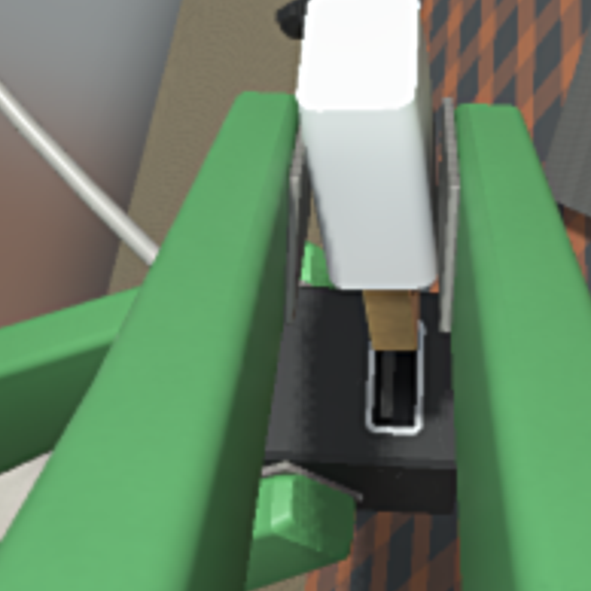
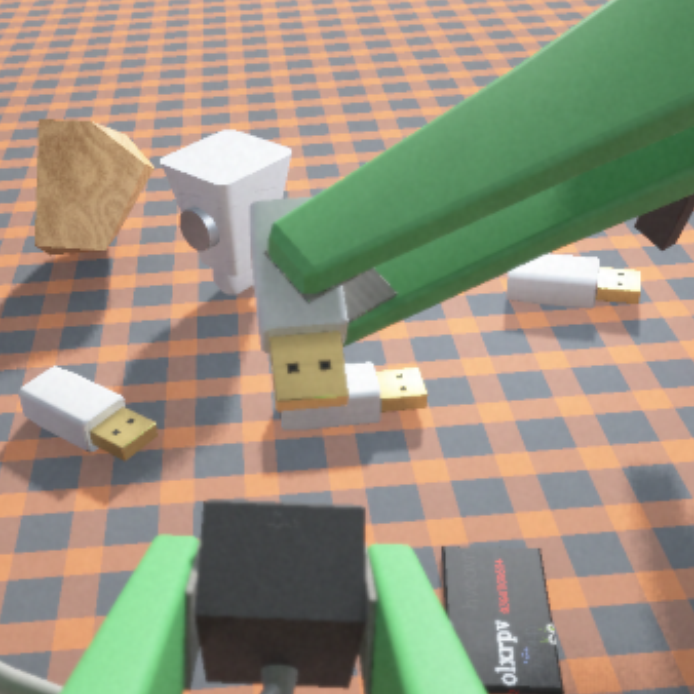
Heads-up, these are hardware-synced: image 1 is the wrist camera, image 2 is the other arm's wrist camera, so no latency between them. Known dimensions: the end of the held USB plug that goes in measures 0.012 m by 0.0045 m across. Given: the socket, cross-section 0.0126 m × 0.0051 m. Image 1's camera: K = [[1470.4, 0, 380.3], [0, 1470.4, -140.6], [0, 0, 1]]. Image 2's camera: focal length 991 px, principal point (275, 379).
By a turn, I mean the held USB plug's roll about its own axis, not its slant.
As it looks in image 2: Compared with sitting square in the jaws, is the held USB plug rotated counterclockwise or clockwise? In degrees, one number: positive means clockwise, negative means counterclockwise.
-1
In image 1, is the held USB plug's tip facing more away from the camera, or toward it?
away
